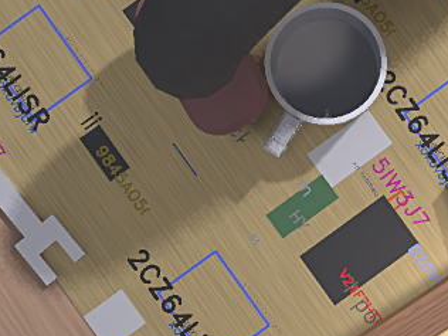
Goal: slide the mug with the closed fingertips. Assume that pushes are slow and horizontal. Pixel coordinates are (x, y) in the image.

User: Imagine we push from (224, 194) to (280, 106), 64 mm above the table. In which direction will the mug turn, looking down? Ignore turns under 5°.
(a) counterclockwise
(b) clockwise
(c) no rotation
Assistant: c
